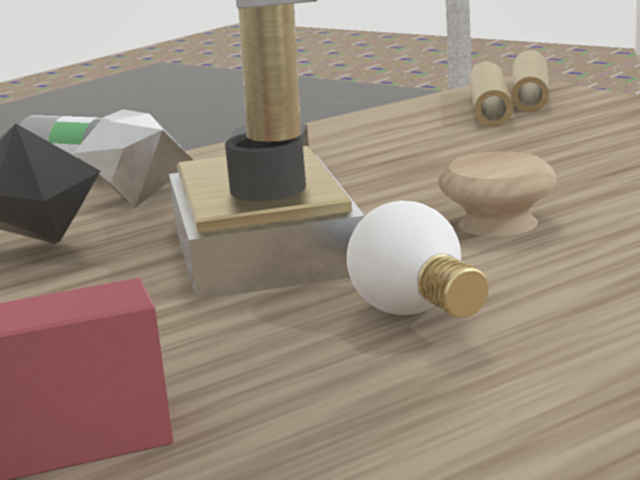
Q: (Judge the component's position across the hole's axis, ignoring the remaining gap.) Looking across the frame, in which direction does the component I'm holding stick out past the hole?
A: To the right.
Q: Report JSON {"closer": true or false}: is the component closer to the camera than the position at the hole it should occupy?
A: {"closer": true}
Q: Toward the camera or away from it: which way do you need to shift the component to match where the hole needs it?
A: Away
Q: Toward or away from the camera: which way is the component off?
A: Toward the camera
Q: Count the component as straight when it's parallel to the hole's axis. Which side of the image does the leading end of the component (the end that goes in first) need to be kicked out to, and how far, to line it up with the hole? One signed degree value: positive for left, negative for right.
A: -2°
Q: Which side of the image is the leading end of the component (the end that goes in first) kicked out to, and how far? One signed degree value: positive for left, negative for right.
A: 2°
